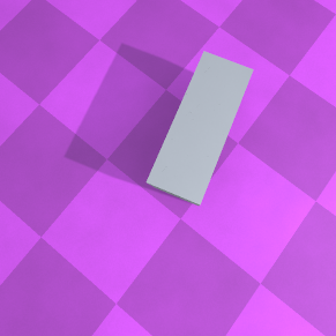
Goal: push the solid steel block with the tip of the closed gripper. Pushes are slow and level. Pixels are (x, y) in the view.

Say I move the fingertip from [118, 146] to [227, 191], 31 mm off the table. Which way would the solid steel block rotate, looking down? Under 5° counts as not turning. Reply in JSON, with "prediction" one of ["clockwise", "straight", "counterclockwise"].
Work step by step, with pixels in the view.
In the view, it goes mostly right.
The center of mass is at [201, 132]. Projected to the push's height, it's at [201, 127].
The push's line passes below the center of mass.
Pushing right, below the center of mass, turns it counterclockwise.
Answer: {"prediction": "counterclockwise"}
